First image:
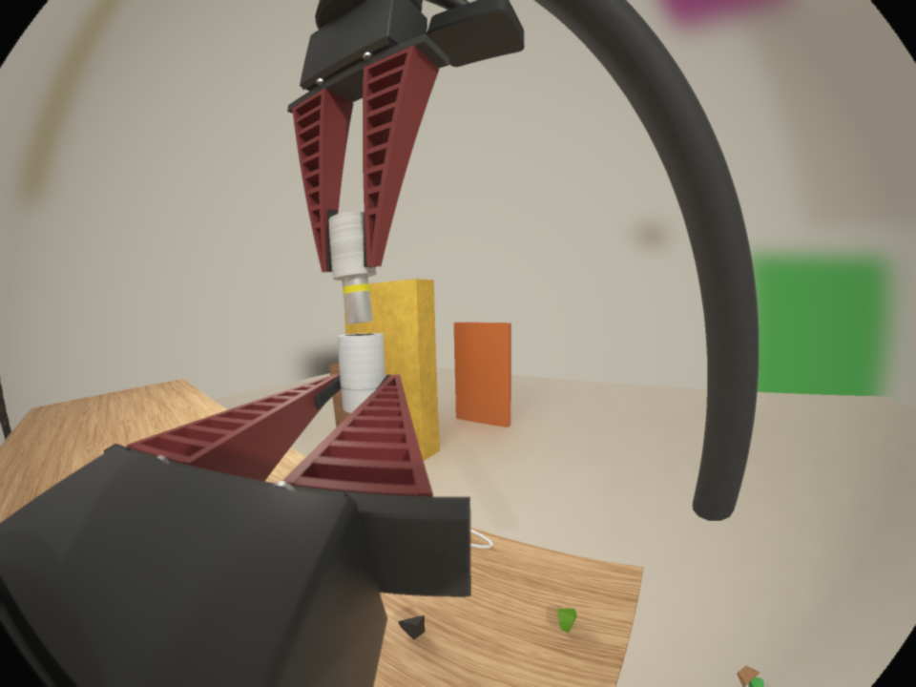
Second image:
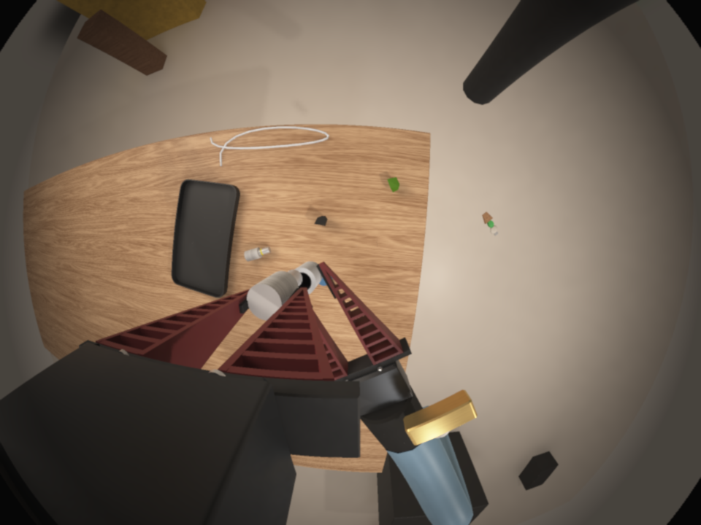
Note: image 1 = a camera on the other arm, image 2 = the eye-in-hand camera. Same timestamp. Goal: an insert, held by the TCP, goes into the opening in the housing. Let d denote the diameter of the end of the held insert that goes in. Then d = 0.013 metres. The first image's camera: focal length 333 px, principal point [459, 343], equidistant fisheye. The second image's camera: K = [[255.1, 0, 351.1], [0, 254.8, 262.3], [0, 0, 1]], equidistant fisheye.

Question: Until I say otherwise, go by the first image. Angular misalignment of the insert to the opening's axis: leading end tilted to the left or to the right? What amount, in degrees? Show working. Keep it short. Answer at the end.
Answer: Leading end at [359, 322]
50 mm back along its center line: [350, 221]
If it were straight, that would be at [359, 220]
The difference has a component of 9.0 px to the left
At about 2.02 px/mm, that's 9.0 / 2.02 = 4.5 mm
Its tail end leans asin(4.5 / 50) = 5° that way, so its leading end points to the right
Final answer: 5 degrees right

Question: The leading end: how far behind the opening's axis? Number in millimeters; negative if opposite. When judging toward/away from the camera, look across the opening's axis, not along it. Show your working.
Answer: The first image: leading end at [359, 322], opening at [360, 334]
The second image: leading end at [294, 278], opening at [301, 282]
Let g be the gap along the axis, d the offset away from the first image's camera, and s the offset to the right in the first image
s ≈ -0.1 mm
In the first image it looks 5.8 mm out along the axis: 1.0 g + 0.06 d = 5.8
In the second image it looks -5.8 mm across the axis (down is positive): -1.0 d - 0.05 s = -5.8
Solving: g = 5.5 mm, d = 5.8 mm
Final answer: 5.8

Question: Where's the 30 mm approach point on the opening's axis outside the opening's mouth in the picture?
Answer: [358, 270]

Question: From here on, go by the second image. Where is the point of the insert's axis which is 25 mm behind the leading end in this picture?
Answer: [281, 288]

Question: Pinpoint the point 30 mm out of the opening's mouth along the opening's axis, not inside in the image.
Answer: [290, 292]

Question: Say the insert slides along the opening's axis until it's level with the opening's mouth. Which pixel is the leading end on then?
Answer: [296, 276]

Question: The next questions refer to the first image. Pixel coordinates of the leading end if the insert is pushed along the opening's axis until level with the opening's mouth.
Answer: [360, 334]

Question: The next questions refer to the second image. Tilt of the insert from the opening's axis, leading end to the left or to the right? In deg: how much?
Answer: 4 degrees right

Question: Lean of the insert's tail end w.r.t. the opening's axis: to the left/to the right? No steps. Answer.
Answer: left
